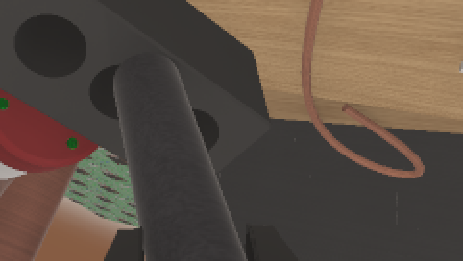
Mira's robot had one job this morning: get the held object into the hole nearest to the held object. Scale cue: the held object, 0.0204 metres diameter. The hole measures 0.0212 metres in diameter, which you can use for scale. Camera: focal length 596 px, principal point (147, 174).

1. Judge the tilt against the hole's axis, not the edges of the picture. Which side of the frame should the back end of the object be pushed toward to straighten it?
Left

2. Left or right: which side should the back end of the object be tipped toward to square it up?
Left

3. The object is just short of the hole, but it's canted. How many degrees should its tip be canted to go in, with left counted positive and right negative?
-8°

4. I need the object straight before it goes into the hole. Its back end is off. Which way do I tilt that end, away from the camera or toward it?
Away from the camera.

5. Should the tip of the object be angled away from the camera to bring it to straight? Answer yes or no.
no

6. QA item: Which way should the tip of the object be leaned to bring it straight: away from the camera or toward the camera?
The tip should be leaned 4° toward the camera.

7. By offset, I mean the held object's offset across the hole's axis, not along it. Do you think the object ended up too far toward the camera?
Yes

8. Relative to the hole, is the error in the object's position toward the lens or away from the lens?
Toward the lens

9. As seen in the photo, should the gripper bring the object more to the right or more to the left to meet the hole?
It should bring it more to the left.
